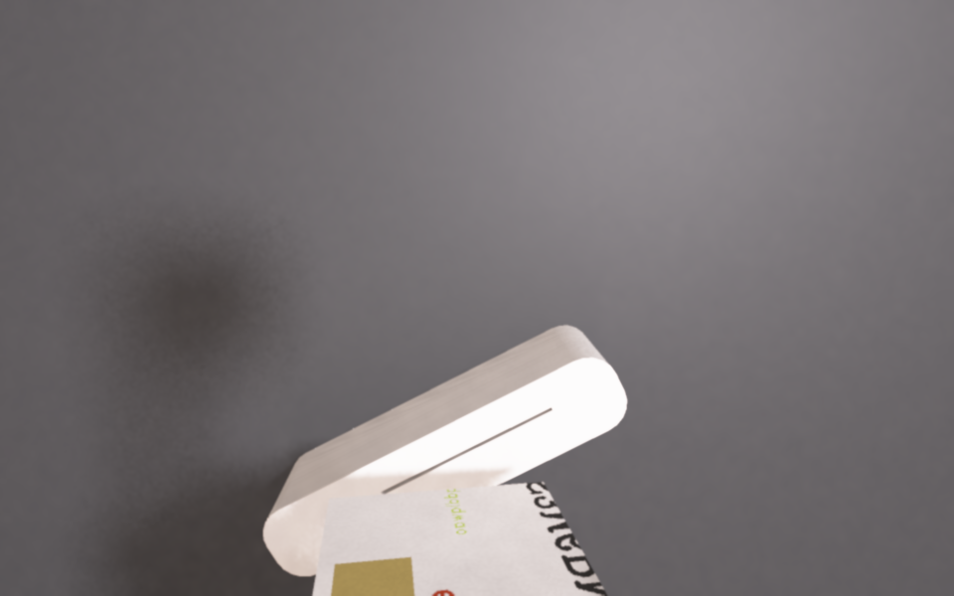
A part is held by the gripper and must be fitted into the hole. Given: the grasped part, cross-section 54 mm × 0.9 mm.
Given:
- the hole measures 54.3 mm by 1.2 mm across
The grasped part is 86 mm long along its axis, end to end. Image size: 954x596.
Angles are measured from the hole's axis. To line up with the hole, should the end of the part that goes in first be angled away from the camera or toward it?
toward

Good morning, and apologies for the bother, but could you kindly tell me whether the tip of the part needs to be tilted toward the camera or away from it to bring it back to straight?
Toward

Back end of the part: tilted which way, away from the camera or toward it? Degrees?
Toward the camera, 2°

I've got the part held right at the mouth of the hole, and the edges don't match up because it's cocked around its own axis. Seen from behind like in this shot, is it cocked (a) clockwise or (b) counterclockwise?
a

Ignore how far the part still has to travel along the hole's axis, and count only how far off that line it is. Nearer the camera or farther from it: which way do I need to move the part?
Nearer the camera.

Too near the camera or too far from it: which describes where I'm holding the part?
Too far from it.

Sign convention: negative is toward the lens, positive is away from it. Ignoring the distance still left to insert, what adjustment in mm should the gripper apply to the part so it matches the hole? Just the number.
-1.2

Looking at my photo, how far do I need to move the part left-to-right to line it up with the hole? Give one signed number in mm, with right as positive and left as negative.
+7.6 mm

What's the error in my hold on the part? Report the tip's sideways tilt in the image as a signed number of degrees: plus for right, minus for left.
-6°

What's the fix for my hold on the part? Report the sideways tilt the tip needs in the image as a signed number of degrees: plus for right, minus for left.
6°
